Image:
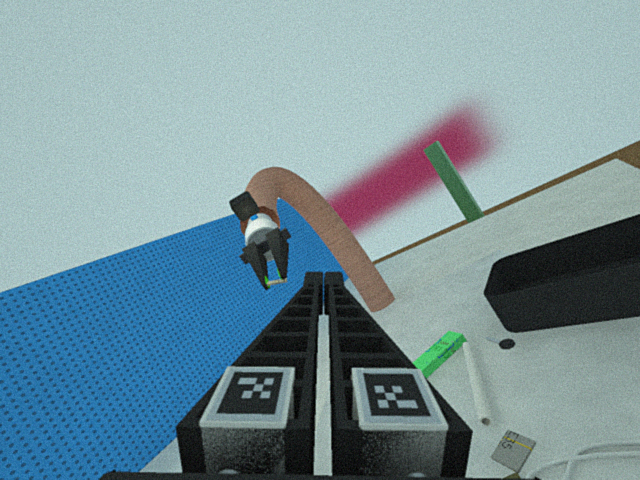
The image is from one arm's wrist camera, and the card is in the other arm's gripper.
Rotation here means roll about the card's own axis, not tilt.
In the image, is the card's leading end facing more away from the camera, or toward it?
Toward
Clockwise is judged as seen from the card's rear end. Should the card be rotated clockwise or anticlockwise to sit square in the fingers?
Clockwise
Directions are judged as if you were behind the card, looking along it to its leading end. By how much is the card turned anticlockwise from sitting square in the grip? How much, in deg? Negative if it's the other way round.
22
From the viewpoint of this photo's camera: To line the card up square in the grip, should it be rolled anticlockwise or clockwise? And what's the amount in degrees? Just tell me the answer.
Anticlockwise, 22 degrees
